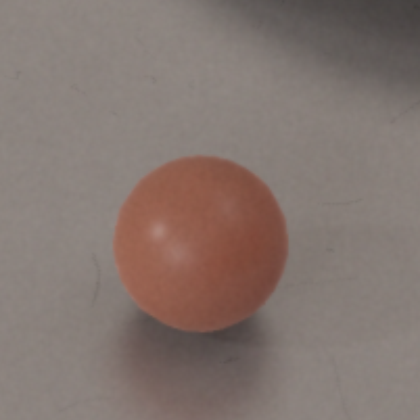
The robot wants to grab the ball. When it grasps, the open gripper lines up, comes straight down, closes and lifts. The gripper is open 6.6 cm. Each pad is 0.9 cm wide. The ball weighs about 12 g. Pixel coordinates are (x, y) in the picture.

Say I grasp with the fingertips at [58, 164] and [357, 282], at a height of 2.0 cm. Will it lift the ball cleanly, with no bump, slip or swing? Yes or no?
Yes
